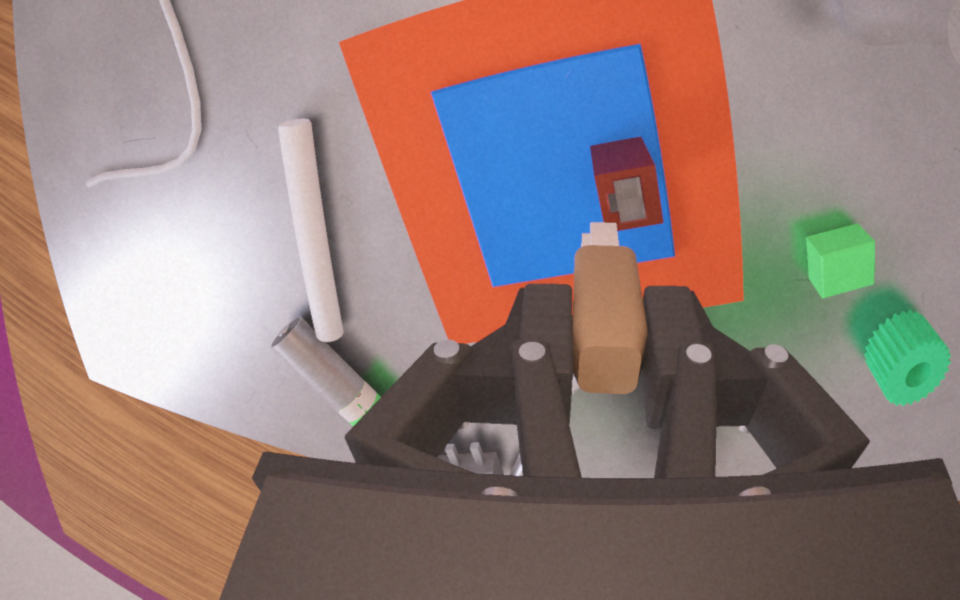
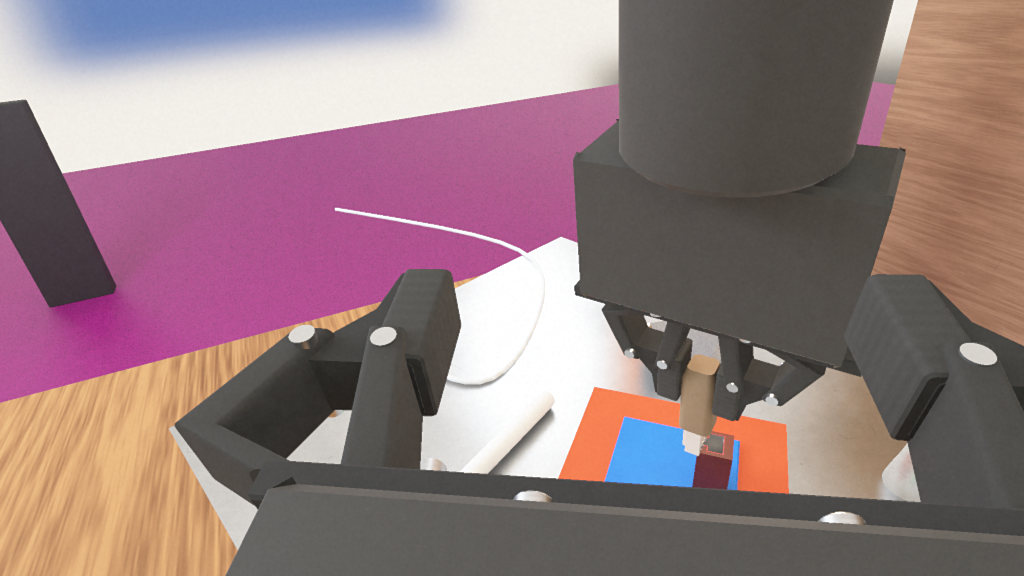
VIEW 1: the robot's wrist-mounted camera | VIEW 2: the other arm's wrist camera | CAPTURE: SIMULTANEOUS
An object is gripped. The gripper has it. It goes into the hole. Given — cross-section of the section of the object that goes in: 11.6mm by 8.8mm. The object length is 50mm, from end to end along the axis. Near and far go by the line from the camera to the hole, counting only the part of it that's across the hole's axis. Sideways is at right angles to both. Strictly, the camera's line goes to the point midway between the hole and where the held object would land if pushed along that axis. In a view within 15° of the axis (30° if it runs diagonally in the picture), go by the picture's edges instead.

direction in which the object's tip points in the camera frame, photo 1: [0.16, -0.57, 0.80]
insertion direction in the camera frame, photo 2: [0.06, 0.86, 0.50]
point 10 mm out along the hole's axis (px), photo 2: [718, 428]
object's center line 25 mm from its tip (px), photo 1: [605, 295]
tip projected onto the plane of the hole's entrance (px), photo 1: [601, 234]
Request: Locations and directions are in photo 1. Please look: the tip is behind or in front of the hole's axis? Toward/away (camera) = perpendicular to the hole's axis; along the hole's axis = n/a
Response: behind
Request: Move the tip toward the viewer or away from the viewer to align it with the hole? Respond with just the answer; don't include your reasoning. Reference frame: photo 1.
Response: toward
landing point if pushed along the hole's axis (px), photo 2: [694, 452]
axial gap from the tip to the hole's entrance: 4.3 mm
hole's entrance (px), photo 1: [629, 199]
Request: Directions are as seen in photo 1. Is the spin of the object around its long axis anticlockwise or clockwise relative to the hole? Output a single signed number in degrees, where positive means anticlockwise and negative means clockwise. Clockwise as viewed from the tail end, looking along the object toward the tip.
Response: -12
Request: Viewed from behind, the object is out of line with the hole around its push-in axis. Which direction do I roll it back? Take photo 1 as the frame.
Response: Counterclockwise
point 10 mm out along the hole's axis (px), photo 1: [634, 215]
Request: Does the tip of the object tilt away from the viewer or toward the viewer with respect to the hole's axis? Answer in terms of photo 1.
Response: toward
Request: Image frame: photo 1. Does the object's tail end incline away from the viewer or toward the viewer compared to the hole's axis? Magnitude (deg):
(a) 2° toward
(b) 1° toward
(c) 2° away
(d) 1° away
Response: c
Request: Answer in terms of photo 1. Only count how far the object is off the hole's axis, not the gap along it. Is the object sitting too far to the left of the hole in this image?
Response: Yes
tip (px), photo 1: [602, 241]
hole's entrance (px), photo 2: [715, 443]
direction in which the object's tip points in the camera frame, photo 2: [0.10, 0.85, 0.52]
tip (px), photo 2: [695, 445]
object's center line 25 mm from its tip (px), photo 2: [699, 407]
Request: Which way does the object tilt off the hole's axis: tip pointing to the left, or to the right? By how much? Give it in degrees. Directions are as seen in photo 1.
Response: right, 1°
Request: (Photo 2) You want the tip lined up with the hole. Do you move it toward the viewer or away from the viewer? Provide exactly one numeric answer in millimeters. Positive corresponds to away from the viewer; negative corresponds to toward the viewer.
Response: 8.8
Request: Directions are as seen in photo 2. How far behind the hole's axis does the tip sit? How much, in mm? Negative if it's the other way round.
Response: -8.8
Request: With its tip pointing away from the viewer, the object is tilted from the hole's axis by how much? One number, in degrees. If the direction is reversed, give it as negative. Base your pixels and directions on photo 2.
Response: 2
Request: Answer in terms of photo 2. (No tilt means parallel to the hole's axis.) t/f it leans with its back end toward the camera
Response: true
